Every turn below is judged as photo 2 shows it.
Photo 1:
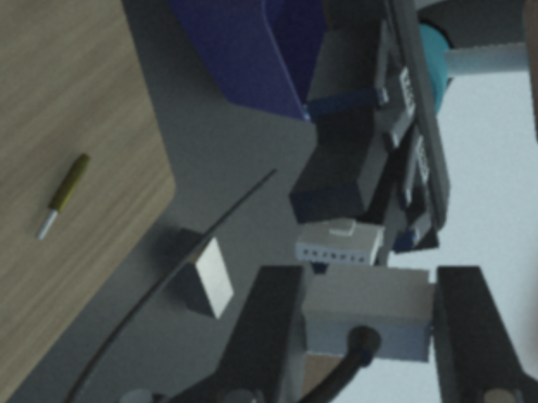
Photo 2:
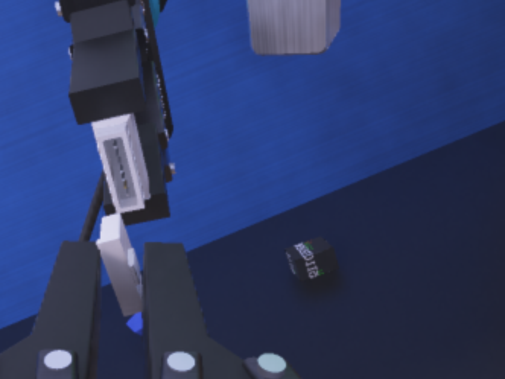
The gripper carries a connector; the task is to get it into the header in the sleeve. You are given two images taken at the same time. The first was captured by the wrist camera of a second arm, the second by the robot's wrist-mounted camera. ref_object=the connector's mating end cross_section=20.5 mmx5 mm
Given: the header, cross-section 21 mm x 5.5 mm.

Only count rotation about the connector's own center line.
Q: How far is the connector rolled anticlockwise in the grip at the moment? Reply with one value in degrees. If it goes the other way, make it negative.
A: 18
